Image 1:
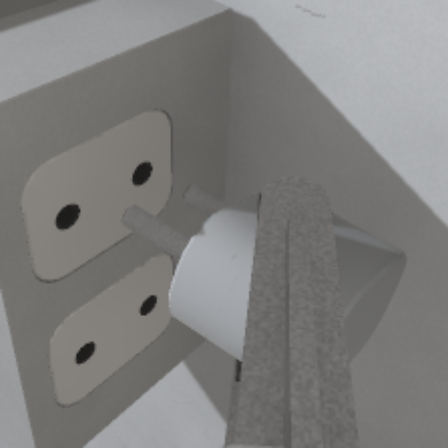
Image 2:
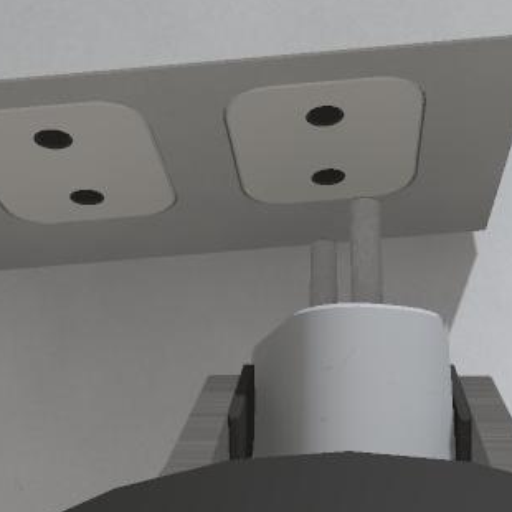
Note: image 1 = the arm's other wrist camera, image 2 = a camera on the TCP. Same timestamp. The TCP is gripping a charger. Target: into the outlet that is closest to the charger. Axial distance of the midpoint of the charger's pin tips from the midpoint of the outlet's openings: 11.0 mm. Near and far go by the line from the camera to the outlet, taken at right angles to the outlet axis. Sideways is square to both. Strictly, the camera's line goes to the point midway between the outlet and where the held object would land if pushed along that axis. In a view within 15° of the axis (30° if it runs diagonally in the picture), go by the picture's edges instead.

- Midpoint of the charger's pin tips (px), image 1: (160, 202)
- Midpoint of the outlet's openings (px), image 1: (106, 194)
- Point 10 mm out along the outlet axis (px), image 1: (141, 216)
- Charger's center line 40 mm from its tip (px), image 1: (331, 305)
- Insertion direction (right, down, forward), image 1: [-0.80, -0.40, 0.44]
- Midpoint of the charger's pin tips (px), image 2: (342, 222)
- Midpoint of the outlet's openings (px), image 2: (326, 148)
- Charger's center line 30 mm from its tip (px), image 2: (345, 422)
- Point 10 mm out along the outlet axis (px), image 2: (332, 205)
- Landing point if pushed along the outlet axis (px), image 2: (336, 160)
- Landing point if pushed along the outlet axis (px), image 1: (122, 179)
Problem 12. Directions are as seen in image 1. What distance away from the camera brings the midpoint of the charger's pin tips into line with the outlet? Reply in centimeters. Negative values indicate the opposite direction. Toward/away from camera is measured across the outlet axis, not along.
-0.14
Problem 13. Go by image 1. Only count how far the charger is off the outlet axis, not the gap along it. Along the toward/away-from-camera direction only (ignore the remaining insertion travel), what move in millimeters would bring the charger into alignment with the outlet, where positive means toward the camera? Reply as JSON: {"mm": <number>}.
{"mm": 1.4}
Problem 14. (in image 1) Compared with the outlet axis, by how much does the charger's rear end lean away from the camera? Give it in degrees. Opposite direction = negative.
7
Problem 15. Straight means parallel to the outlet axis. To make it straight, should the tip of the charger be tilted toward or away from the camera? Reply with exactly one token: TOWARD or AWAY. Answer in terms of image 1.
AWAY
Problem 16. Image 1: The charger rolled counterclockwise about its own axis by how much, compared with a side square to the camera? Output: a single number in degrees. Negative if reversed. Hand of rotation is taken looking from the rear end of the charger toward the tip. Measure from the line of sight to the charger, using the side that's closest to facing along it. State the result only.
30
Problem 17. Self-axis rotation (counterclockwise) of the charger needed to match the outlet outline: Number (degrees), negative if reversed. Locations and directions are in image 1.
20
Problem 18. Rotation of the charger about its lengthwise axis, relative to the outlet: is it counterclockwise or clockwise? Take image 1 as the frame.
Clockwise
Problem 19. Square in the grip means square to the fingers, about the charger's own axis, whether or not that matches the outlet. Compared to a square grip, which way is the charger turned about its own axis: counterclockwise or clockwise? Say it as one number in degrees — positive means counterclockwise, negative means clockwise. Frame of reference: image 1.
-20
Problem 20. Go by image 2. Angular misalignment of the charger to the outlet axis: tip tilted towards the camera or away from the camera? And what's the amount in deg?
Towards, 5 degrees
